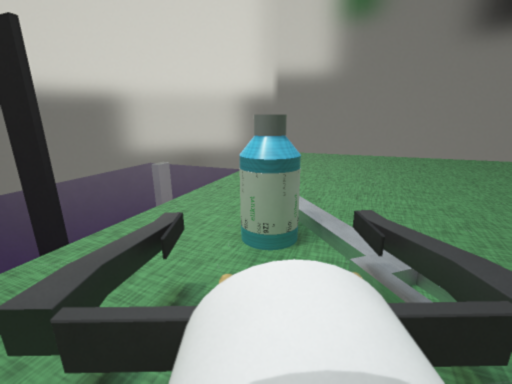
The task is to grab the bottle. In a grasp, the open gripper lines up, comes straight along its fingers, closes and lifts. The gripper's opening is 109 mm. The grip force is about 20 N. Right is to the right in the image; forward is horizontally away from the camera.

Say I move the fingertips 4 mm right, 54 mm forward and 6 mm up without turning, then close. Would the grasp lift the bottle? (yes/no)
no
